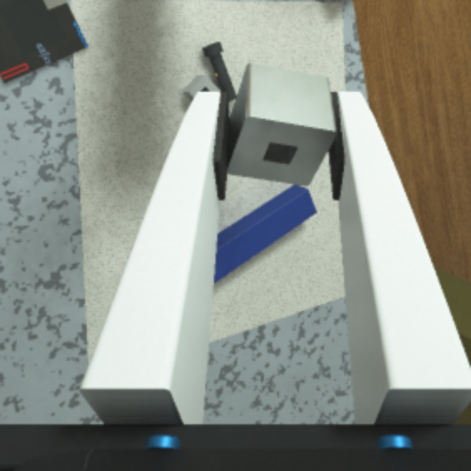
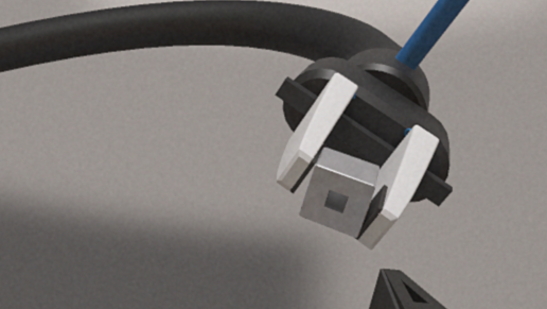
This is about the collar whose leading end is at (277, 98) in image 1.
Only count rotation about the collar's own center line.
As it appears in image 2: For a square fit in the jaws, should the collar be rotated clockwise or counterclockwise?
Clockwise
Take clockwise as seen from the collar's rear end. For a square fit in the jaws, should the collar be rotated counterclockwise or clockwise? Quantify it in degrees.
Counterclockwise, 16°
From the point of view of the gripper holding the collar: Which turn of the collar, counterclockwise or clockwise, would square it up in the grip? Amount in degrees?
Counterclockwise, 16°
